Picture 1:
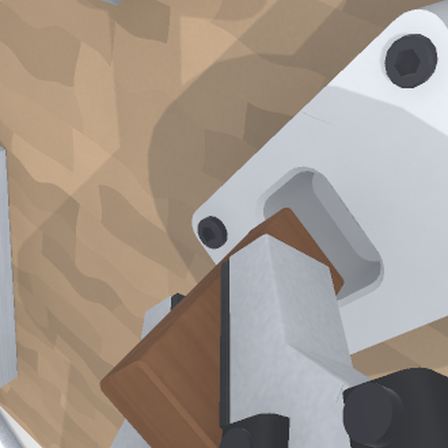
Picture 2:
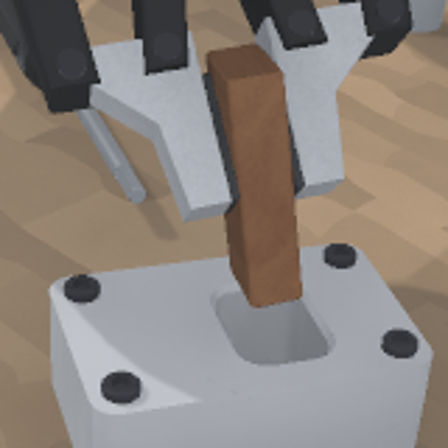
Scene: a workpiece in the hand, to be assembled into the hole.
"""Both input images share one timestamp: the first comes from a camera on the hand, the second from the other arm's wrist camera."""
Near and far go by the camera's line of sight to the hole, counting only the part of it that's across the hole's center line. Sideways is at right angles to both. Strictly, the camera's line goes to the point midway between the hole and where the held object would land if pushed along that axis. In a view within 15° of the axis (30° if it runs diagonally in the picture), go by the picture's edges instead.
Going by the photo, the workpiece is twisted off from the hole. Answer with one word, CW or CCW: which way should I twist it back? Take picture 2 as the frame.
CCW
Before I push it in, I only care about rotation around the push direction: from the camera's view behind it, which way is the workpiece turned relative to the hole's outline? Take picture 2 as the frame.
Clockwise
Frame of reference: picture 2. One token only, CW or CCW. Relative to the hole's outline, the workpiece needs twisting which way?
CCW
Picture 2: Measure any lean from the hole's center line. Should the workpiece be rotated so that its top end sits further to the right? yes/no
yes
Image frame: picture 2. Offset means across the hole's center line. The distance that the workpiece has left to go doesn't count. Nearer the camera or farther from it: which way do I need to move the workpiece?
Farther from it.
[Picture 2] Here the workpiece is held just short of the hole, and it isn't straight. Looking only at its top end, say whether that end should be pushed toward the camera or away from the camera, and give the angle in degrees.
Toward the camera, 4°
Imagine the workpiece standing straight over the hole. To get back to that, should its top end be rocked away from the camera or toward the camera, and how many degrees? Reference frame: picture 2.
Toward the camera, 4 degrees.
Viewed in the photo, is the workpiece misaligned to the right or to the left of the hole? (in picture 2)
Left
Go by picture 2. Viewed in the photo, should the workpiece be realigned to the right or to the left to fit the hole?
Right
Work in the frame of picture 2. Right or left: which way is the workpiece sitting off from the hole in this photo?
left
